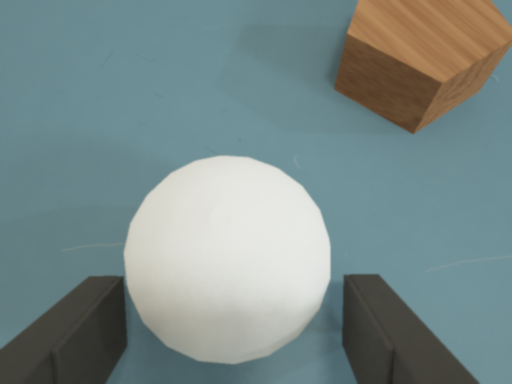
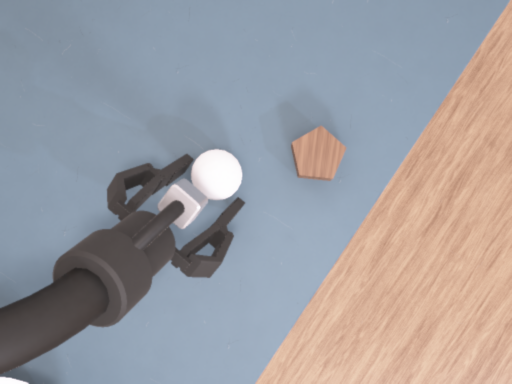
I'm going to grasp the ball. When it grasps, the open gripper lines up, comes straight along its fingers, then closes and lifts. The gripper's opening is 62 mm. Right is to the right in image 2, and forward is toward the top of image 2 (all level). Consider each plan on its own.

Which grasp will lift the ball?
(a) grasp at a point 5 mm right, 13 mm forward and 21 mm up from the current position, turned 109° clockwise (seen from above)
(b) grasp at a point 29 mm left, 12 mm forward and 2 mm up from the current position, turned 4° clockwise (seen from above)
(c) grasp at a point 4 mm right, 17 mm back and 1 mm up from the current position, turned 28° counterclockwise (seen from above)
(a)

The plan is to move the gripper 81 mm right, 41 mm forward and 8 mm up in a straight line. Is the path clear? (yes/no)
no

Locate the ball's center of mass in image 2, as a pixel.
(216, 174)

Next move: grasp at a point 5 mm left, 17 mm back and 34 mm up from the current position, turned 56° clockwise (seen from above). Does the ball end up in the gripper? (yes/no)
no

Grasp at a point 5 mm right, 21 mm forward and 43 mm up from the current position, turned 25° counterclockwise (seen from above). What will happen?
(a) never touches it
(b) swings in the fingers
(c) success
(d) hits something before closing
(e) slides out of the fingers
e

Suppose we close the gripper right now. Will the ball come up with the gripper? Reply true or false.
true

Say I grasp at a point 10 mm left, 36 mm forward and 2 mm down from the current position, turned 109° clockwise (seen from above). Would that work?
No

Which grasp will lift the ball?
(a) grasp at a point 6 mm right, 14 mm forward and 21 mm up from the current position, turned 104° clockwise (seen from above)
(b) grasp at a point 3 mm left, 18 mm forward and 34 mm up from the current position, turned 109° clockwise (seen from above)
(a)

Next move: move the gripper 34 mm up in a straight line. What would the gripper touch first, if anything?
Nothing
